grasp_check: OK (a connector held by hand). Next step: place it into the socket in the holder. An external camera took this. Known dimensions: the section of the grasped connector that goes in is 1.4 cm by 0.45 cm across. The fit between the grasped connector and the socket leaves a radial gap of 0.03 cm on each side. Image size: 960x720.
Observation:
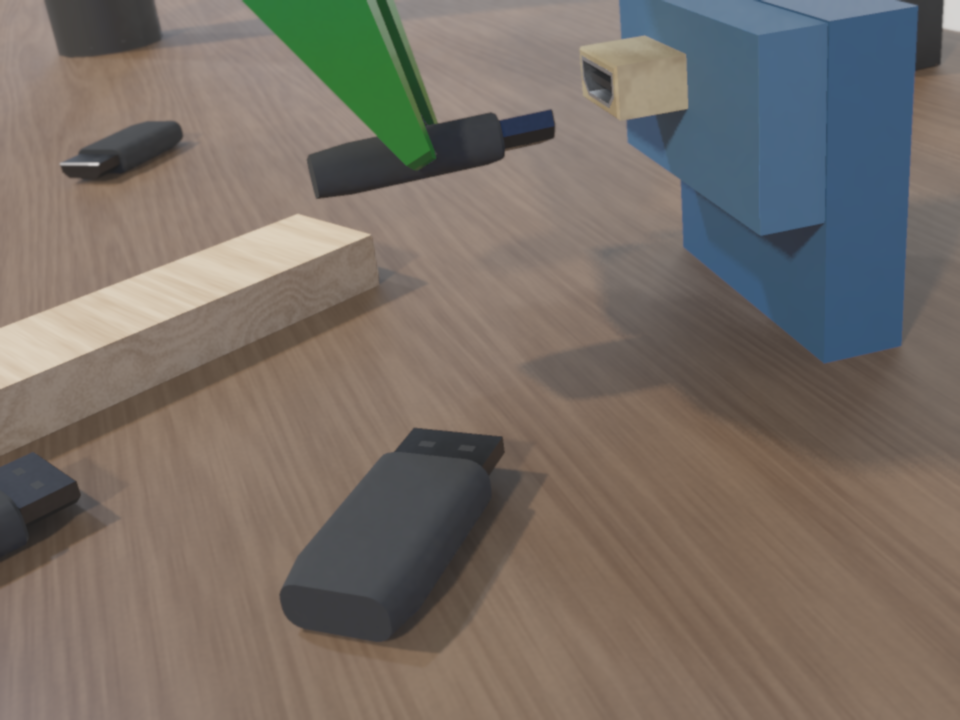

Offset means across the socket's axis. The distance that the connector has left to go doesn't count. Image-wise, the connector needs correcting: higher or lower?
Higher

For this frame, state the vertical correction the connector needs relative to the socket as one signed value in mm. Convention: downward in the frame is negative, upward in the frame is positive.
+5.7 mm

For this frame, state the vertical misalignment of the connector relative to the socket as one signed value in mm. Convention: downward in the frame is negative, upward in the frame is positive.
-5.7 mm

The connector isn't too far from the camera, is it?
No, it isn't.

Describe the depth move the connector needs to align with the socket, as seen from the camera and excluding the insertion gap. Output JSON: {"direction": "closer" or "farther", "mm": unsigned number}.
{"direction": "farther", "mm": 3.9}

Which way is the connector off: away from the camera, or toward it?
toward

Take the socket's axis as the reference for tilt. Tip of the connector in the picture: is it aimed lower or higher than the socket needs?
higher

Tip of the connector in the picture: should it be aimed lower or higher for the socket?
lower
